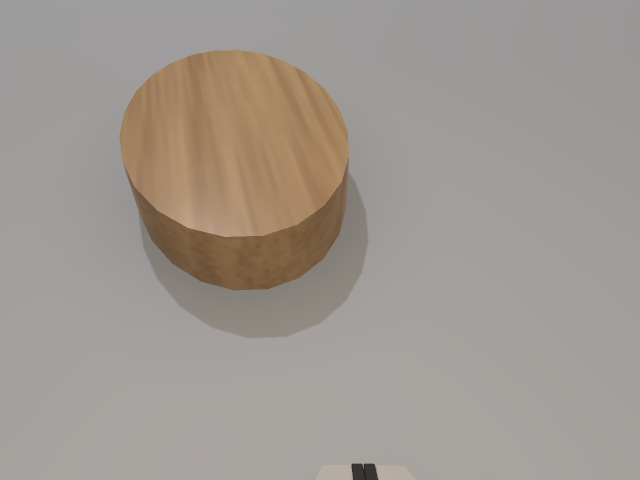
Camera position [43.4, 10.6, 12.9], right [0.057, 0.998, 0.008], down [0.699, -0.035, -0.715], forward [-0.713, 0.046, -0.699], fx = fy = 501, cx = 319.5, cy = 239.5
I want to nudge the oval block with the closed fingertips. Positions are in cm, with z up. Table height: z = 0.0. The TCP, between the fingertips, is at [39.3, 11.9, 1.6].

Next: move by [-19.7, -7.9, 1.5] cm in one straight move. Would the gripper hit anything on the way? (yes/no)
yes
